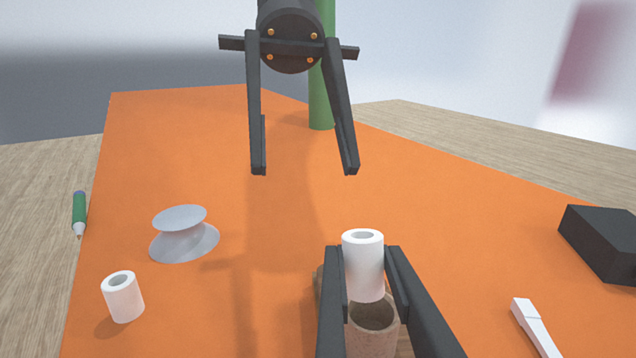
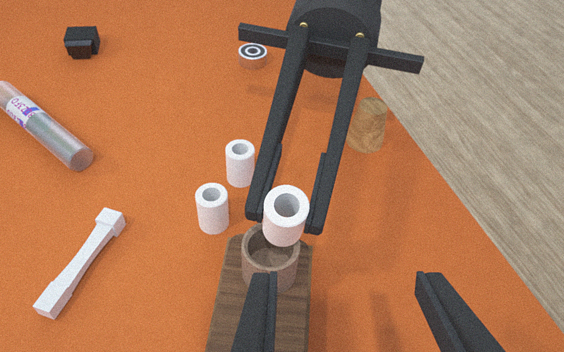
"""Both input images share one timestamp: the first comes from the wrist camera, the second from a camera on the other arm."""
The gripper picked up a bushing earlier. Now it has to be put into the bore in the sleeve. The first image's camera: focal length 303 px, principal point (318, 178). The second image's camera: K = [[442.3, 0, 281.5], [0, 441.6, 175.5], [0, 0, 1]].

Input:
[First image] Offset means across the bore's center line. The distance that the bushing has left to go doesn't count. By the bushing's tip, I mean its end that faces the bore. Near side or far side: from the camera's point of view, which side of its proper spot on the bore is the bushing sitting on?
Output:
Near side
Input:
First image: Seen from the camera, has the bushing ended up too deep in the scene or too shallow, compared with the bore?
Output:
Too shallow
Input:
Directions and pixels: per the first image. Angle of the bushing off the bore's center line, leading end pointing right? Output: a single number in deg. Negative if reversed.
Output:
6.9
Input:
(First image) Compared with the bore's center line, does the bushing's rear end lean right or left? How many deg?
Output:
left, 6.9°
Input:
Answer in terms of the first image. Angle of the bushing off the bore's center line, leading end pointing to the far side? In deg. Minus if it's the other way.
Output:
-14.6
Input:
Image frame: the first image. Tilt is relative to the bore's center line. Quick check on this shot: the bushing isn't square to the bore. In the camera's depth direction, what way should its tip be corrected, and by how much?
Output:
Away from the camera, 14.6°
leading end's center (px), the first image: (364, 291)
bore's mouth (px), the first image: (371, 308)
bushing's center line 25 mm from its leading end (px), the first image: (362, 242)
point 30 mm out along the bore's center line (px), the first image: (376, 261)
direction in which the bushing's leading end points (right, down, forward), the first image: [0.06, 0.99, 0.15]
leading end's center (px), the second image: (282, 227)
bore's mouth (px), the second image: (270, 244)
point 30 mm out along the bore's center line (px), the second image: (273, 208)
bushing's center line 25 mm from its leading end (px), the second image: (286, 208)
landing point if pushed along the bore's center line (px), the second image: (281, 242)
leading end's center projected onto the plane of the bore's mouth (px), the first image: (362, 311)
